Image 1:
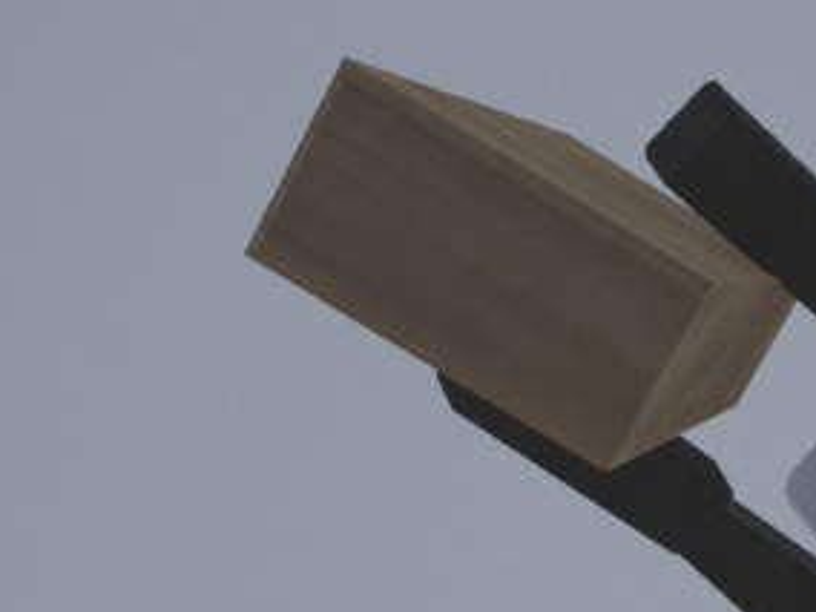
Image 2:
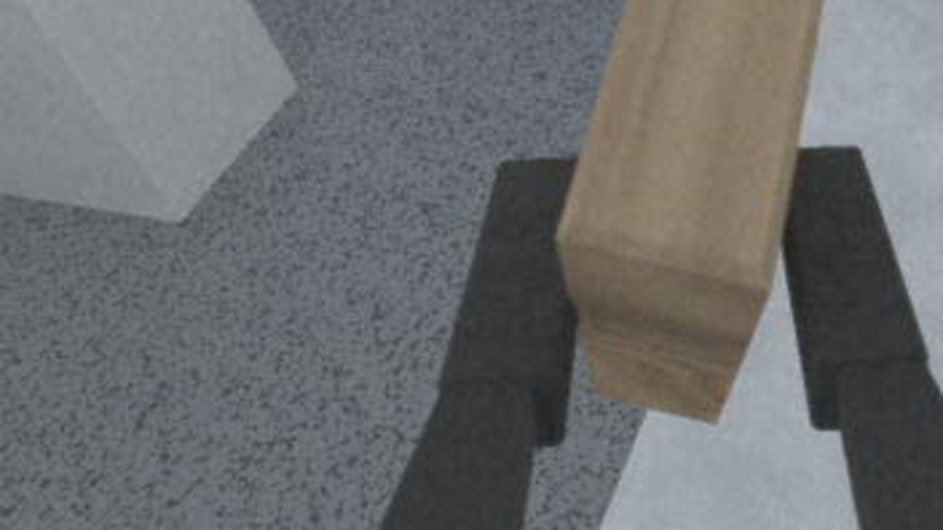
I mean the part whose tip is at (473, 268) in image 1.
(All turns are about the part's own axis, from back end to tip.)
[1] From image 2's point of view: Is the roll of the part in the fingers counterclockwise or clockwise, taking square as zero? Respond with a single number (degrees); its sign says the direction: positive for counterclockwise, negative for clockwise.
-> -15
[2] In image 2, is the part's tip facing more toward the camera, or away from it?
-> away
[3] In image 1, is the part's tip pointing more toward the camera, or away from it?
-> toward
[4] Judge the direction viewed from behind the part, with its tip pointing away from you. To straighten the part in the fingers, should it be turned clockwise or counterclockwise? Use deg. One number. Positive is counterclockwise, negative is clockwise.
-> 15
